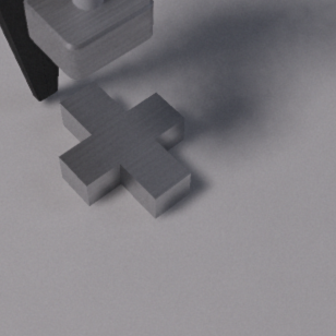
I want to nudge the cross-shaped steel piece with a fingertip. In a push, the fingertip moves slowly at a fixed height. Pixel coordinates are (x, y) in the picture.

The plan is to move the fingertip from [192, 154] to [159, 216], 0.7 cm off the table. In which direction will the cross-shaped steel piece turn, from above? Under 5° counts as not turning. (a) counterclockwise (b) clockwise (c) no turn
b
